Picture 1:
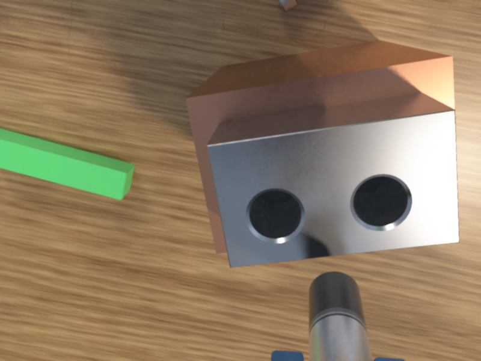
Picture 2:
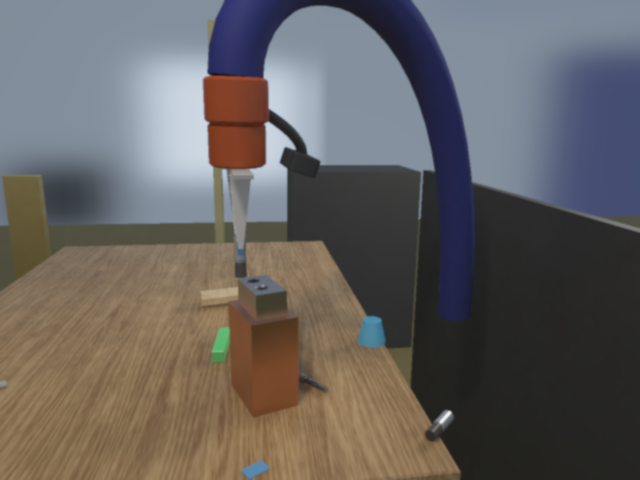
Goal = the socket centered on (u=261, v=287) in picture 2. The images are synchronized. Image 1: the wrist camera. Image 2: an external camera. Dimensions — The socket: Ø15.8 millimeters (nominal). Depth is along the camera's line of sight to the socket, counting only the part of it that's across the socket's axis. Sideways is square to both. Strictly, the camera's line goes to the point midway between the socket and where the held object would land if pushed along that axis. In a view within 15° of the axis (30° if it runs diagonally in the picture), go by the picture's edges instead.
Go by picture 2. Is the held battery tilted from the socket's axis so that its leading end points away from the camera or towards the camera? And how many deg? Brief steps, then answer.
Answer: If it were straight, the held battery would be seen about 72° from end-on
It's seen about 76° from end-on
Its tail end leans 76 - 72 = 4° away from the camera, so its leading end points towards the camera
So: towards, 4°
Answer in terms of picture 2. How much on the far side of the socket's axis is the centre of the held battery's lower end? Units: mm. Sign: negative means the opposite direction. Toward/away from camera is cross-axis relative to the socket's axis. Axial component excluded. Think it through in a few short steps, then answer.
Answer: Picture 2: leading end at (241, 276), socket at (261, 287)
Picture 1: leading end at (334, 293), socket at (381, 203)
Let g be the gap along the axis, d the offset away from picture 2's camera, and s the offset to the right in picture 2
s ≈ -25.1 mm
In picture 2 it looks 14.5 mm out along the axis: 0.95 g + 0.33 d + 0.01 s = 14.5
In picture 1 it looks -23.6 mm across the axis (right is positive): -0.75 d + 0.66 s = -23.6
Solving: g = 12.3 mm, d = 9.4 mm
So: 9.4
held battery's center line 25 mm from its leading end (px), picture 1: (339, 348)
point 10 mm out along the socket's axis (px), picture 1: (388, 216)
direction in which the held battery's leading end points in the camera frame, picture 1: [0.13, -0.31, 0.94]
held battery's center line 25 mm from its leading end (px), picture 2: (240, 256)
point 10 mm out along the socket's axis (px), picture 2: (261, 280)
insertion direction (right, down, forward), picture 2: [-0.02, 0.97, 0.23]
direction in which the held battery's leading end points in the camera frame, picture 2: [0.00, 0.98, 0.18]
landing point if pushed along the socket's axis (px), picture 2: (241, 286)
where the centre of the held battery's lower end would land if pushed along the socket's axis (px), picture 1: (329, 272)
